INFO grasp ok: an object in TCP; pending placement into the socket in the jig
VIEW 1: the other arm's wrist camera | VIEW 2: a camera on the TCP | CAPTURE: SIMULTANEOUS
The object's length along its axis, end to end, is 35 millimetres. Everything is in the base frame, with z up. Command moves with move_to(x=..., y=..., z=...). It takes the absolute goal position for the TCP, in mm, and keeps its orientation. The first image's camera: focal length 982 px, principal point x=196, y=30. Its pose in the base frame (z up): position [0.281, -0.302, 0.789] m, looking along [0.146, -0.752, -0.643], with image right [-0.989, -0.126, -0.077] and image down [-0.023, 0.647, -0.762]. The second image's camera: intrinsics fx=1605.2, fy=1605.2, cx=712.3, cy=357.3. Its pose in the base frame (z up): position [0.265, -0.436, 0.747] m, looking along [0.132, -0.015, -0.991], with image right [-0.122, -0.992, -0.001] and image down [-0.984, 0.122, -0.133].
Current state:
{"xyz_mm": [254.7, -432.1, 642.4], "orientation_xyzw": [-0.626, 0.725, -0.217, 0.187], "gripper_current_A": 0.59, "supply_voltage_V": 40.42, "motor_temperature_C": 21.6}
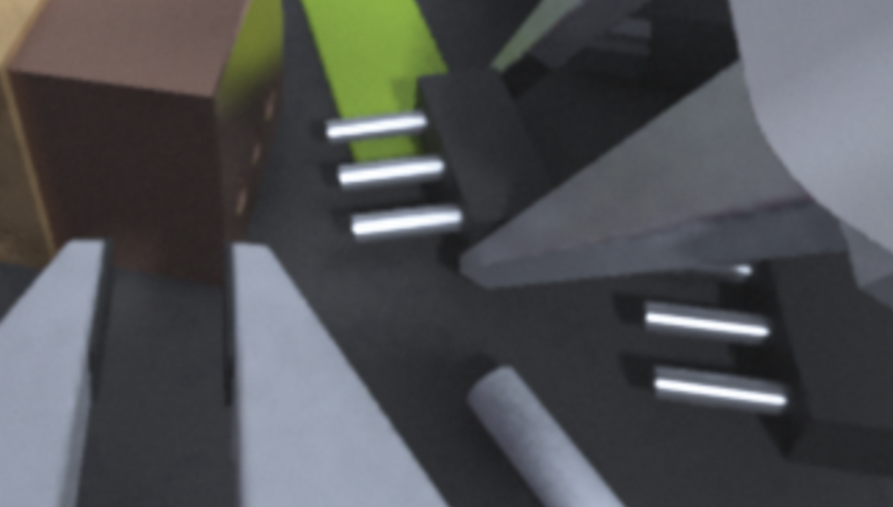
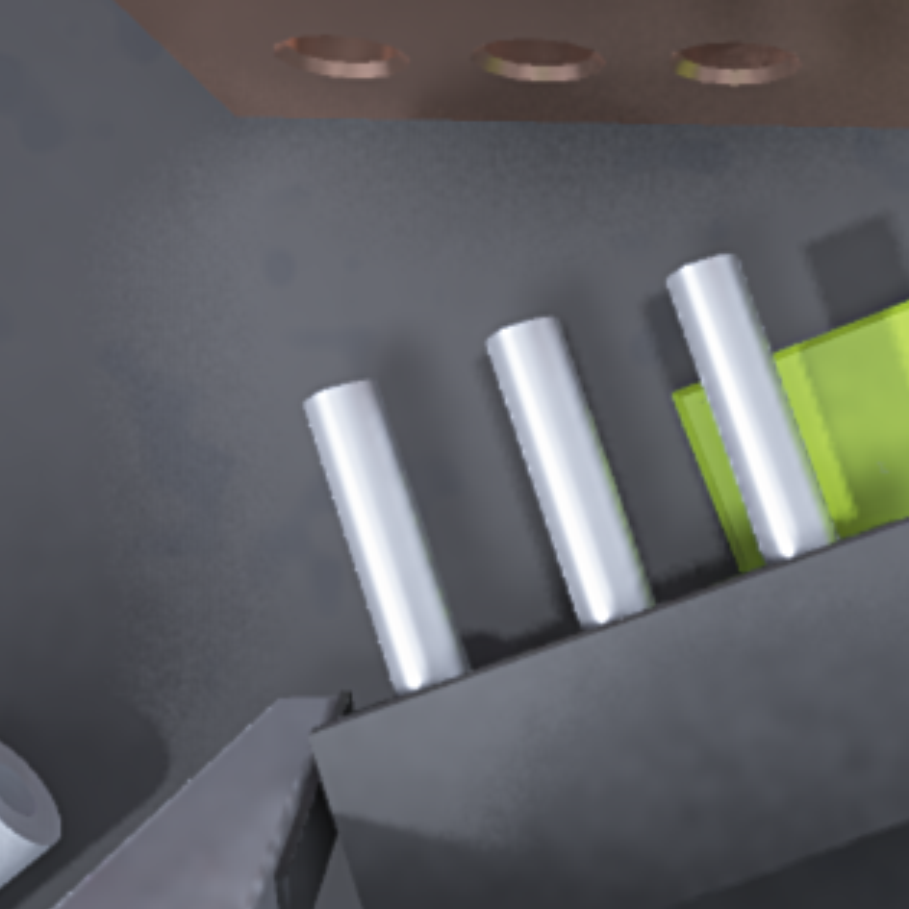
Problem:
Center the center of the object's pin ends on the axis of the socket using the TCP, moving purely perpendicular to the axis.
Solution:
move_to(x=254.5, y=-433.2, z=647.5)
